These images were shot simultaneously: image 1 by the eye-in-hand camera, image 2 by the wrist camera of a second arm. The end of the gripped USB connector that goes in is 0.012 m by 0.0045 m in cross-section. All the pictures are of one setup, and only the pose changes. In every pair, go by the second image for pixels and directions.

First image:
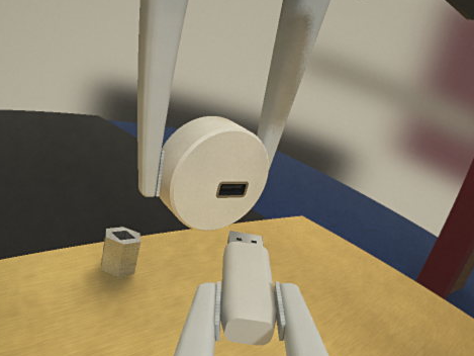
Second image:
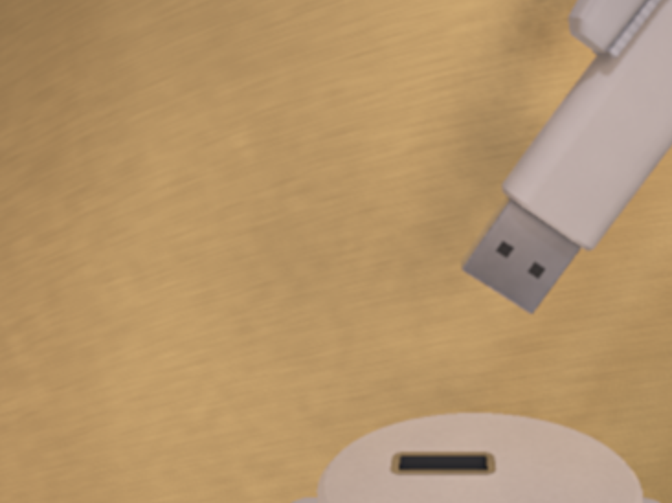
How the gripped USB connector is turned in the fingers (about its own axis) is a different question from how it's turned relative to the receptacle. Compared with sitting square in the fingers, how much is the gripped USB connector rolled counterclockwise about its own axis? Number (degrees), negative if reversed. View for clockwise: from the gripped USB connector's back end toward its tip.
-11
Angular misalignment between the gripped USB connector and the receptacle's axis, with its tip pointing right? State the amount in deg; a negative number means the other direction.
-33
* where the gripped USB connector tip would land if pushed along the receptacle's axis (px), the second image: [491, 439]

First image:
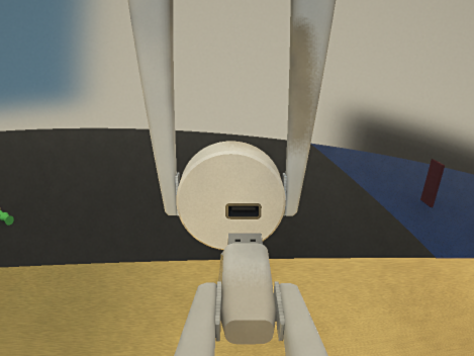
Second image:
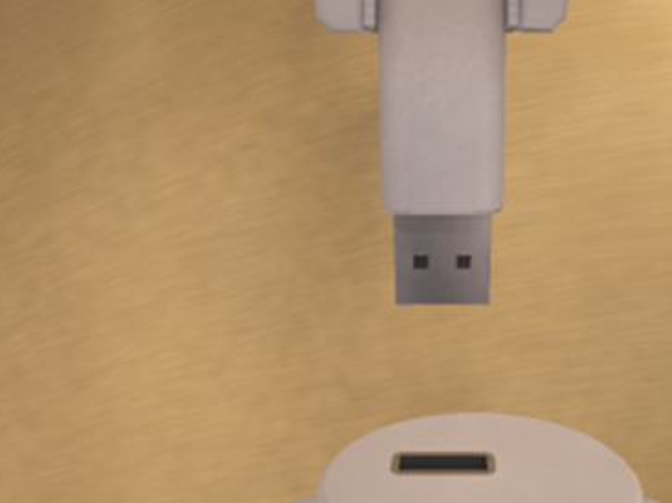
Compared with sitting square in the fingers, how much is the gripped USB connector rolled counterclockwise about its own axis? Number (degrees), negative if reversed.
0
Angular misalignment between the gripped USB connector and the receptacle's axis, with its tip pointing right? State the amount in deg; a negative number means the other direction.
0
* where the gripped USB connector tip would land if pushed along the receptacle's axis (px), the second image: [443, 463]

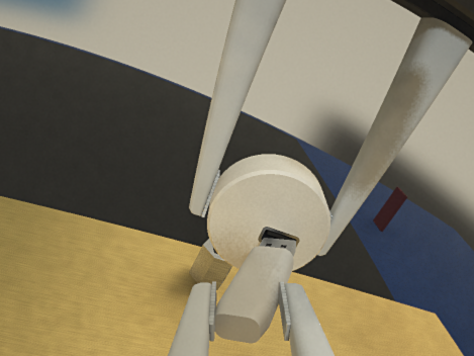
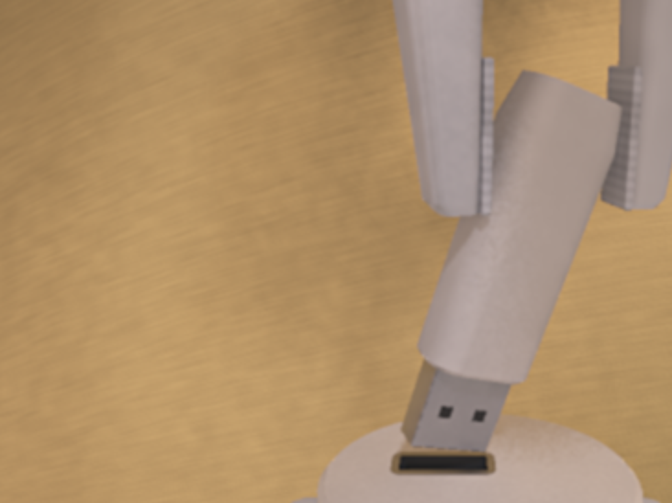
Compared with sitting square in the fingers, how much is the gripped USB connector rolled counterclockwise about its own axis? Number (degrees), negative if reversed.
4
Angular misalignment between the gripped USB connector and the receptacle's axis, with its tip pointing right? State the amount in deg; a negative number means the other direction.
-18
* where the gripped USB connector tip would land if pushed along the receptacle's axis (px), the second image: [443, 464]
